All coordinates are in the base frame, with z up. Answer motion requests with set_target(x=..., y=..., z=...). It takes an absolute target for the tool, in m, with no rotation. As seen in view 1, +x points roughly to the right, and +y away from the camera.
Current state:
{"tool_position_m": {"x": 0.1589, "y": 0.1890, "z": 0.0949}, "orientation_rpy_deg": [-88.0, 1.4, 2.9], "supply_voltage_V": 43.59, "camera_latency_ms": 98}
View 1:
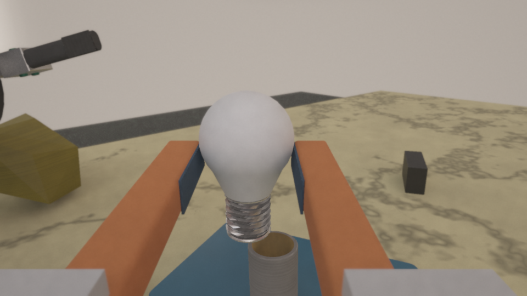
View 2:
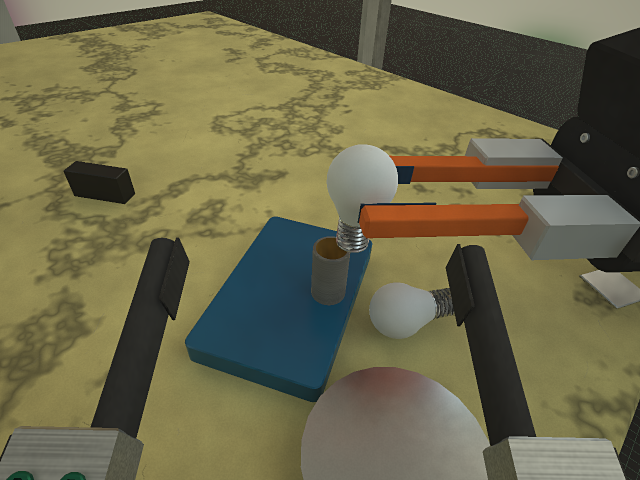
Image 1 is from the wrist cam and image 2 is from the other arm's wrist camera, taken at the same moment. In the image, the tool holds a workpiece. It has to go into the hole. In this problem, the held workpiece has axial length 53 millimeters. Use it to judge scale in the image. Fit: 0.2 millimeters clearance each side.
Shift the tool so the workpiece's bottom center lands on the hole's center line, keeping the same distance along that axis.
set_target(x=0.1677, y=0.1978, z=0.0949)
